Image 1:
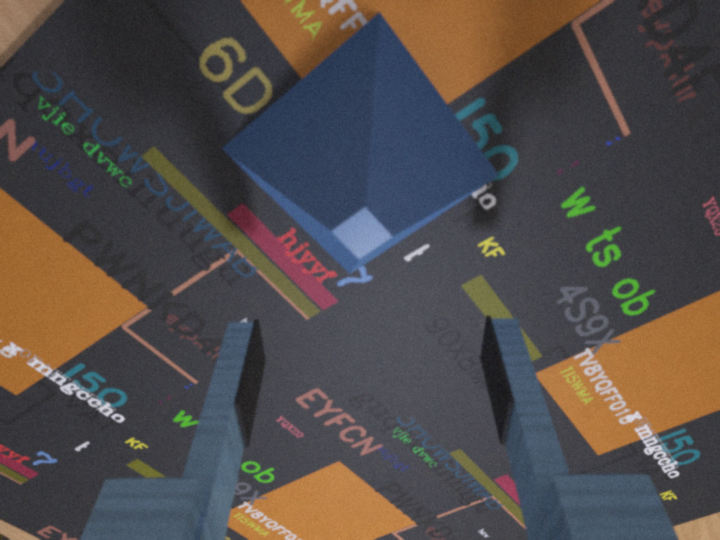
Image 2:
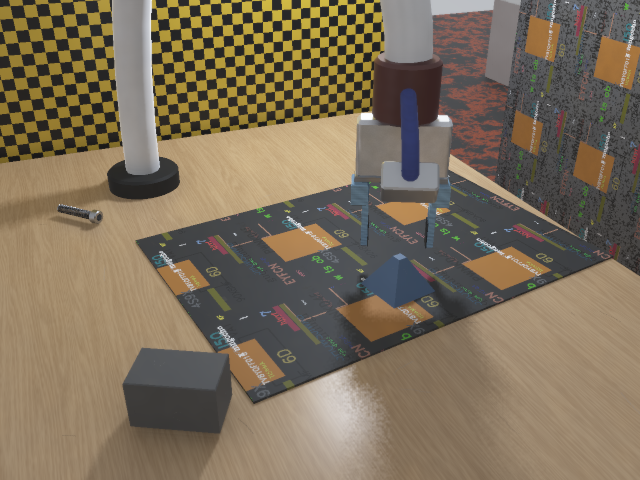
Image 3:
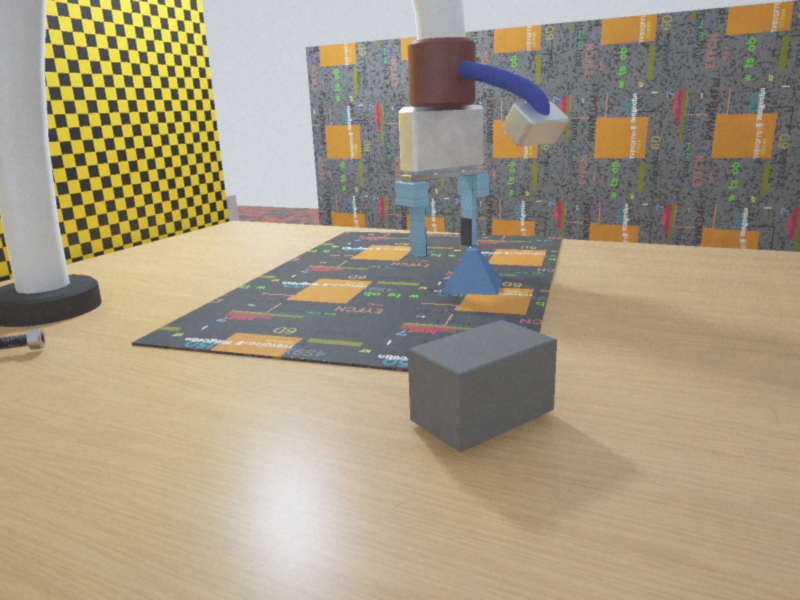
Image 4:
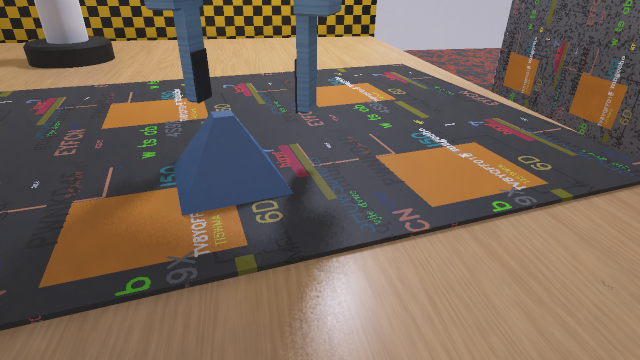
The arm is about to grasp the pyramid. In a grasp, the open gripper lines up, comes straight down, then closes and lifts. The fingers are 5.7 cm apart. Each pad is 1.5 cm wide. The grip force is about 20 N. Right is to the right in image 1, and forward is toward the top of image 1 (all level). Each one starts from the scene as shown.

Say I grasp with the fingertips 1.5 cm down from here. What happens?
The fingers miss it, and close on air.

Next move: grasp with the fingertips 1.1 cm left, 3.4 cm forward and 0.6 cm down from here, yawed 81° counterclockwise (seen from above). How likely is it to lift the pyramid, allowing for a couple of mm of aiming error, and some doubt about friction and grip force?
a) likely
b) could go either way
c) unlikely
c

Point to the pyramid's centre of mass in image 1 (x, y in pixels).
(362, 180)
